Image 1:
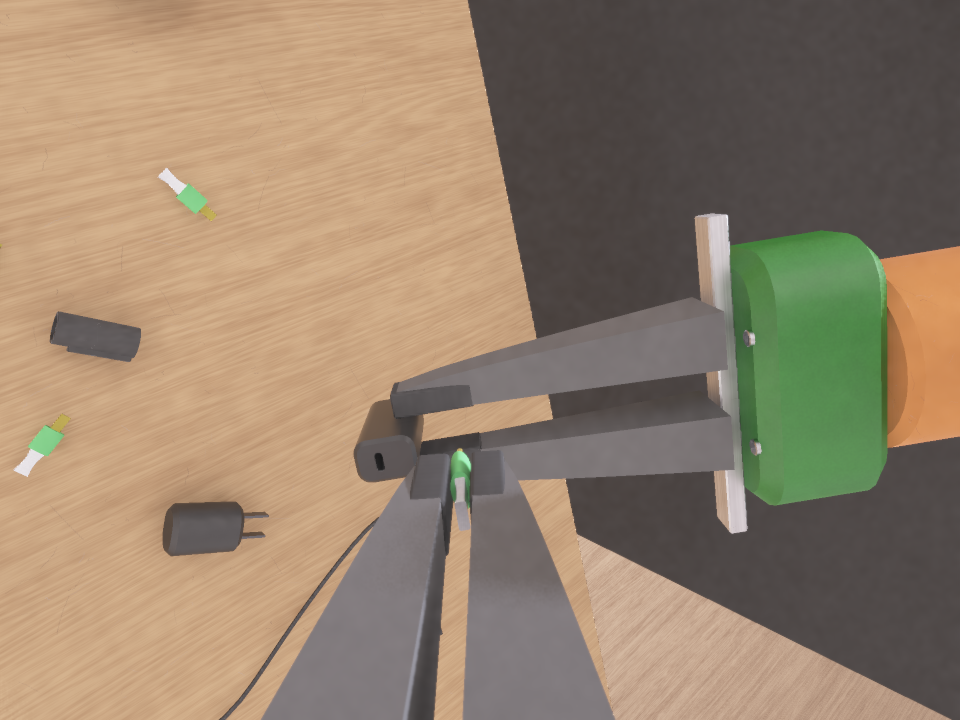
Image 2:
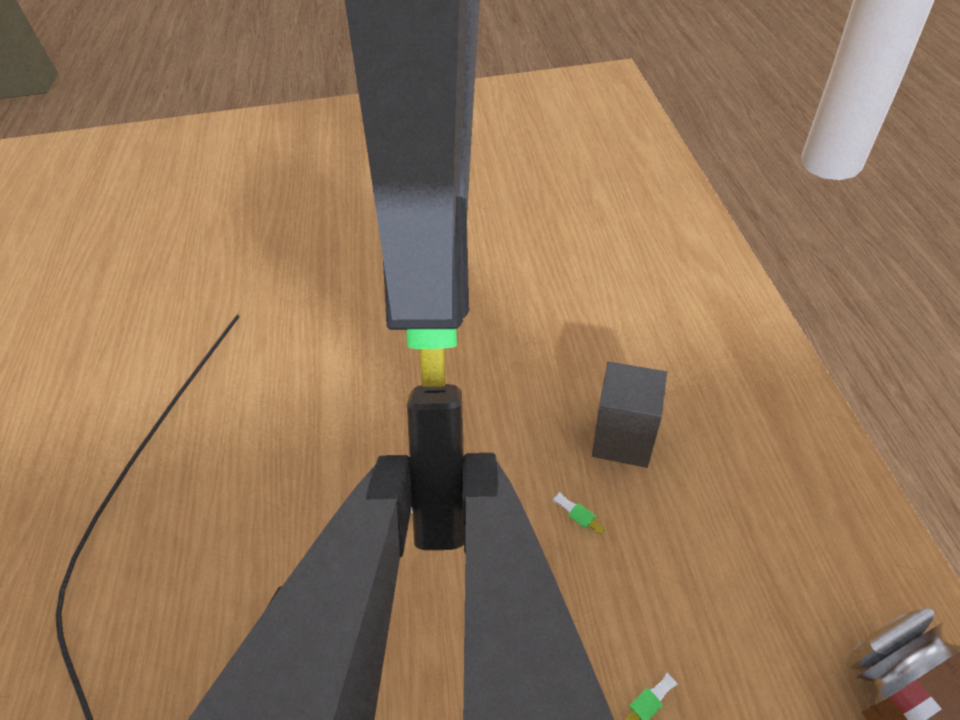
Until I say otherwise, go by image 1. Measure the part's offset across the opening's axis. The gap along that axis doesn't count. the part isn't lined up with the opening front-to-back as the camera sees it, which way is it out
forward, toward the camera

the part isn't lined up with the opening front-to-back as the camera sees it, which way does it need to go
back, away from the camera

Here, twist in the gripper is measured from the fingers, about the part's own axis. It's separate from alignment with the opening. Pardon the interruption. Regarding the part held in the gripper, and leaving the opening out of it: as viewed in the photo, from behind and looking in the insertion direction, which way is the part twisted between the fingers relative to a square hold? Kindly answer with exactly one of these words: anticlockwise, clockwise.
anticlockwise

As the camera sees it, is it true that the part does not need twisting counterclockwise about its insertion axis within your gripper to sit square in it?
Yes

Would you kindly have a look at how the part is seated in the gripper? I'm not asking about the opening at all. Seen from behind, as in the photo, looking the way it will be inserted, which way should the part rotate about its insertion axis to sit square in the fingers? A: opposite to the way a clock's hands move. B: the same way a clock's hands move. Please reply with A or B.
B

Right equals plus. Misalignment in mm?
22 mm

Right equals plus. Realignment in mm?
-22 mm
